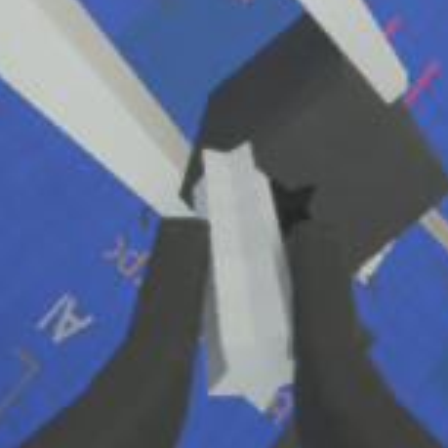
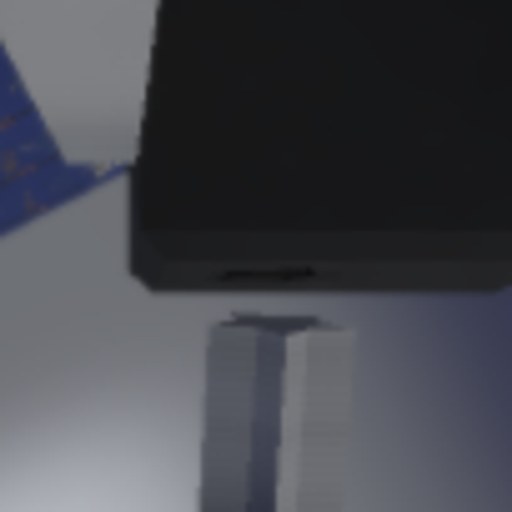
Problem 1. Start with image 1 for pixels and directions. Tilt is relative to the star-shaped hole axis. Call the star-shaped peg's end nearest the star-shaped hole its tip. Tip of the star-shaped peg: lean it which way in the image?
Right
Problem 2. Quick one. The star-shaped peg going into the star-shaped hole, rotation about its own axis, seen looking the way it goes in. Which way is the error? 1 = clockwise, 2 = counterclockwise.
2
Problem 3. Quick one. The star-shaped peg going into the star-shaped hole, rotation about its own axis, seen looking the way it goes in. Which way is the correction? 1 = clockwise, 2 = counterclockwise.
1
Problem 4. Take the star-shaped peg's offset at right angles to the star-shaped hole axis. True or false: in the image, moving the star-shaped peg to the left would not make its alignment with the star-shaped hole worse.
False
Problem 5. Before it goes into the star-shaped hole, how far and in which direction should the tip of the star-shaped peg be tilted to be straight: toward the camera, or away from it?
11° away from the camera
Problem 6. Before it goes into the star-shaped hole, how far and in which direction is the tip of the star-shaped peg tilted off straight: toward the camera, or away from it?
11° toward the camera
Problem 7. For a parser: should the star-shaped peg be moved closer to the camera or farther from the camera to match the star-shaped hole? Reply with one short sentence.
It should be moved farther from the camera.
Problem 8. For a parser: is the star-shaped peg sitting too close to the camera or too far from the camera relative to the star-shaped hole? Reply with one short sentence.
It is too close to the camera.
